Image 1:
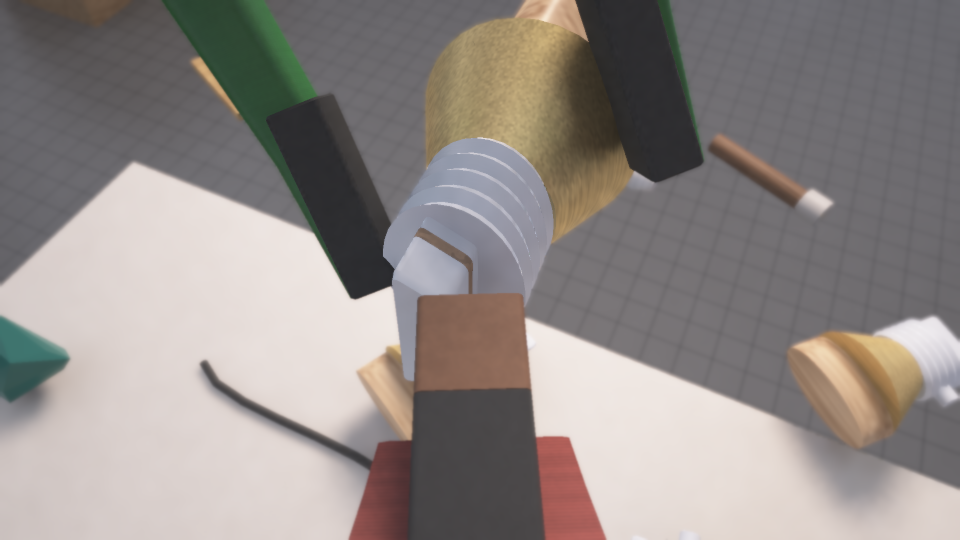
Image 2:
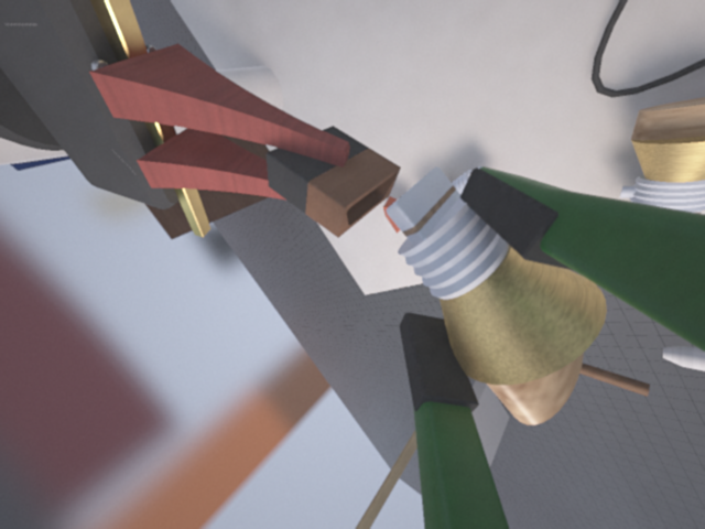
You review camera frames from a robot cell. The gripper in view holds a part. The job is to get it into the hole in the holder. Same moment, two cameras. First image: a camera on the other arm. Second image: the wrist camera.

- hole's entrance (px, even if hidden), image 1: [472, 367]
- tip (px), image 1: [423, 341]
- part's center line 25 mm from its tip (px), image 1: [470, 246]
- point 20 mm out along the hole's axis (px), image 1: [469, 275]
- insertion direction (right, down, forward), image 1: [0.03, 0.75, -0.66]
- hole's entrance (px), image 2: [371, 200]
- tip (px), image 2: [409, 189]
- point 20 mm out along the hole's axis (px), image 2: [414, 229]
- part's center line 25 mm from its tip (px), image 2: [451, 242]
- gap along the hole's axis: 10.0 mm
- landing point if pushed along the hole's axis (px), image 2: [386, 175]
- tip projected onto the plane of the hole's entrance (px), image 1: [421, 389]

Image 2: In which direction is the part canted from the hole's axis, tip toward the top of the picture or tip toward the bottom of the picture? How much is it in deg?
17.1° up

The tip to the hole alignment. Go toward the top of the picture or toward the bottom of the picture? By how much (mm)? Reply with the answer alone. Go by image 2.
10.8 mm down

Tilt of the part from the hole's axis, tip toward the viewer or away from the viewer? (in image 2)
toward

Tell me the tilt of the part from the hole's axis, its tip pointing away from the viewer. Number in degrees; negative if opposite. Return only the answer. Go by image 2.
-13.0

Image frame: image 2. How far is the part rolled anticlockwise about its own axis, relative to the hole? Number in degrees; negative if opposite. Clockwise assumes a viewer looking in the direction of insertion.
1.2

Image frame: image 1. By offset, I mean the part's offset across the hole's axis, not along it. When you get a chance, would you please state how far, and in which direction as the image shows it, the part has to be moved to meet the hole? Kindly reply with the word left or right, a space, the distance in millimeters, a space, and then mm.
right 8.4 mm

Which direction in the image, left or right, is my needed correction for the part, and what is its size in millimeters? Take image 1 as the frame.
Right, 8.4 mm
